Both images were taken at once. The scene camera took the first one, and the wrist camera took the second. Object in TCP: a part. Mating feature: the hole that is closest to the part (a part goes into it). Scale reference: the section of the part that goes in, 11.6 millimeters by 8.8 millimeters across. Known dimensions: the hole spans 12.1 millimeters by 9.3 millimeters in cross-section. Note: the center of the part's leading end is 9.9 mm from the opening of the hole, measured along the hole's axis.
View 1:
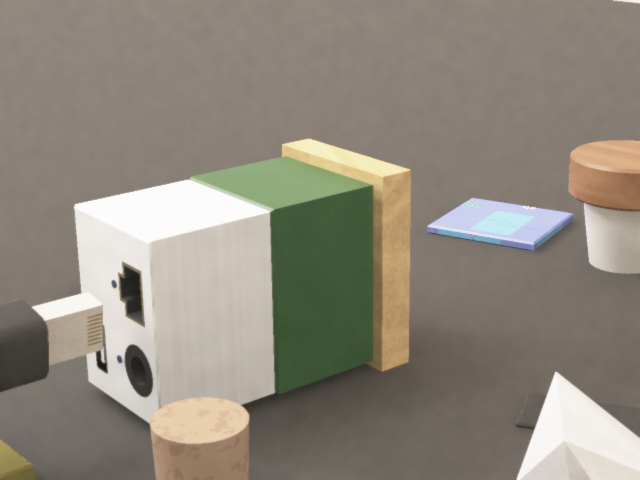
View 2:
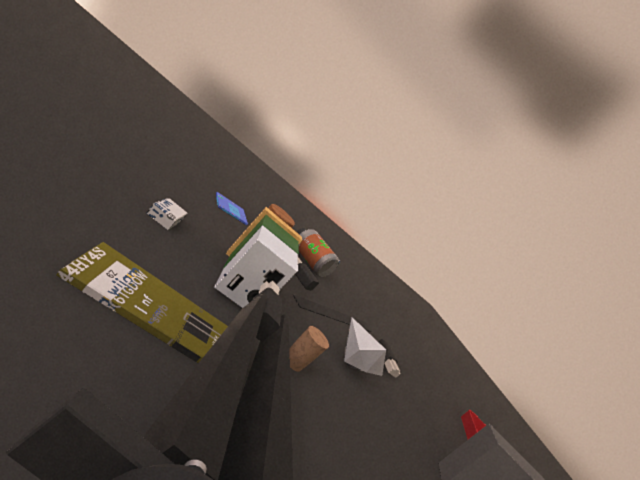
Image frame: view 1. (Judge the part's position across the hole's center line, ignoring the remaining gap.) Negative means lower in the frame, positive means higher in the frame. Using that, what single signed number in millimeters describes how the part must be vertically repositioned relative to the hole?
+3.5 mm
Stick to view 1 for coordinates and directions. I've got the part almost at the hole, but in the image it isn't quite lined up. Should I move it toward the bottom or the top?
top
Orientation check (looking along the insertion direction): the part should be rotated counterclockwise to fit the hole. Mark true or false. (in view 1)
True
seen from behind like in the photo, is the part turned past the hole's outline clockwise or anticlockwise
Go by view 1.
clockwise
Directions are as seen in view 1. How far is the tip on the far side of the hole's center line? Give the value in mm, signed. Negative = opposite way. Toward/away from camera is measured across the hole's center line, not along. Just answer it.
1.6
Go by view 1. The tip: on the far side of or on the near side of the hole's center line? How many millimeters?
1.6 mm to the far side
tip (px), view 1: (96, 320)
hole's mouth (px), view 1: (133, 294)
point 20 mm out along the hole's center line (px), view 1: (53, 316)
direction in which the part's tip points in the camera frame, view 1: [0.79, -0.21, 0.58]
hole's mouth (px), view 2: (273, 278)
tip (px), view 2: (269, 289)
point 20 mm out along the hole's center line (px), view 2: (271, 292)
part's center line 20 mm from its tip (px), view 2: (266, 304)
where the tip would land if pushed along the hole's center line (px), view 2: (270, 282)
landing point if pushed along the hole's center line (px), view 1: (134, 309)
